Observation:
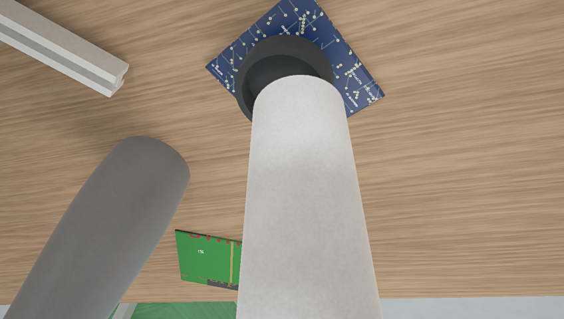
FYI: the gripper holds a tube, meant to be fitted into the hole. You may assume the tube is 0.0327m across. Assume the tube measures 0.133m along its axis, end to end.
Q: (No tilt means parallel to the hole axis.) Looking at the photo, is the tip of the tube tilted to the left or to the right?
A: To the left.
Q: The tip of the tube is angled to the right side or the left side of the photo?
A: It is angled to the left side.
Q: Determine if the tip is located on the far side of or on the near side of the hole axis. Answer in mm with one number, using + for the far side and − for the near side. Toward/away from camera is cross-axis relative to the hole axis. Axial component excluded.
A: -2.7
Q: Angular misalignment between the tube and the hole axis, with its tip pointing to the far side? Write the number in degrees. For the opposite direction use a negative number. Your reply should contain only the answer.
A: -6
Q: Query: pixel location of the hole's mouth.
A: (283, 94)
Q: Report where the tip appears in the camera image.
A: (298, 113)
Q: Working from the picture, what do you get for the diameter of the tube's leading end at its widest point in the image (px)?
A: 91 px
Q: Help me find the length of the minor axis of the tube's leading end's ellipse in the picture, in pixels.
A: 70 px
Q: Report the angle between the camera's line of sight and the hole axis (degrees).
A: 31 degrees
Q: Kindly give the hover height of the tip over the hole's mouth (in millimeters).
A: 14.5 mm
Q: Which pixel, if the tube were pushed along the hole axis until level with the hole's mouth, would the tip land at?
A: (302, 93)
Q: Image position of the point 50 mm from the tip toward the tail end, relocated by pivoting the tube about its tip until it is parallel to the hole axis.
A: (278, 219)
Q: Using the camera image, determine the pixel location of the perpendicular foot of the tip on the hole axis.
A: (277, 114)
